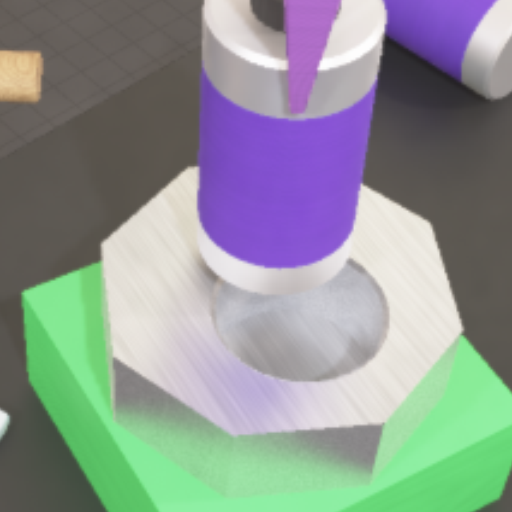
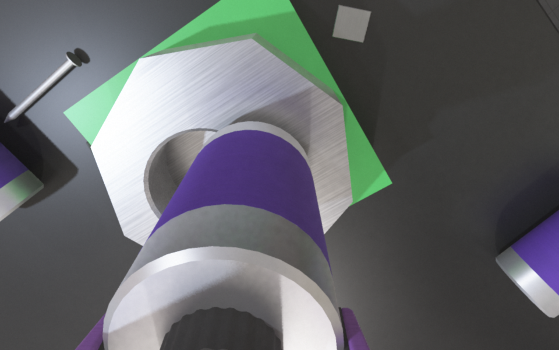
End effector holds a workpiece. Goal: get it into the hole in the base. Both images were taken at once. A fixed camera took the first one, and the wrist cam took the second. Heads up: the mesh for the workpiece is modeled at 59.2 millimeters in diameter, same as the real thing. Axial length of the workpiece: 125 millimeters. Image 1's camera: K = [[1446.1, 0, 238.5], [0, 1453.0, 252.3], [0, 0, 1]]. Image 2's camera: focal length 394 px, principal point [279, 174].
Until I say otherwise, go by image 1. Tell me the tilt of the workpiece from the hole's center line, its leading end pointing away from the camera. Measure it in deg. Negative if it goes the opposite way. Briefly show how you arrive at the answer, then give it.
If it were straight, the workpiece would be seen about 42° from end-on
It's seen about 42° from end-on
Its back end leans 42 - 42 = 0°
Final answer: 0

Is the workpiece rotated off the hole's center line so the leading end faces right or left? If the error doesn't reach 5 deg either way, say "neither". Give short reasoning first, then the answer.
Leading end at [273, 238]
50 mm back along its center line: [282, 144]
If it were straight, that would be at [285, 144]
The difference has a component of 2.9 px left
At about 2.81 px/mm, that's 2.9 / 2.81 = 1.0 mm
Its back end leans asin(1.0 / 50) = 1° that way, so its leading end points right
Final answer: neither

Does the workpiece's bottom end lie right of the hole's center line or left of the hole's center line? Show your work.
Leading end at [273, 238], hole at [300, 309]
Gap along the axis ≈ 9.8 mm
Pushed straight in, it lands at [271, 255]
Its miss has a component of 35.5 px left
Scale that way ≈ 2.63 px/mm
Offset = 35.5 / 2.63 = 13.5 mm
Final answer: left

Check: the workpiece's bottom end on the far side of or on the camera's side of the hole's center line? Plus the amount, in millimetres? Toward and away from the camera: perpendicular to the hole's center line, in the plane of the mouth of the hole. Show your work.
Image 1: leading end at [273, 238], hole at [300, 309]
Image 2: leading end at [253, 177], hole at [206, 188]
Let g be the gap along the axis, d the offset away from image 1's camera, and s the offset to the right in image 1
s ≈ -13.5 mm
In image 1 it looks 25.2 mm out along the axis: 0.64 g + 0.77 d + 0.02 s = 25.2
In image 2 it looks 19.7 mm across the axis (right is positive): 0.95 d + 0.3 s = 19.7
Solving: g = 9.7 mm, d = 25.0 mm
Final answer: far side, 25.0 mm
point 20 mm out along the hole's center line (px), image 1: [305, 275]
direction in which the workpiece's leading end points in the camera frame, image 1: [-0.04, 0.66, 0.75]
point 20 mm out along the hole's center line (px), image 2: [199, 205]
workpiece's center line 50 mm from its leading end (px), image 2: [244, 226]
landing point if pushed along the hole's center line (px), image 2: [254, 169]

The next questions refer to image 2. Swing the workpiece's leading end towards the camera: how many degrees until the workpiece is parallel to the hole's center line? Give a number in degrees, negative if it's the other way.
1
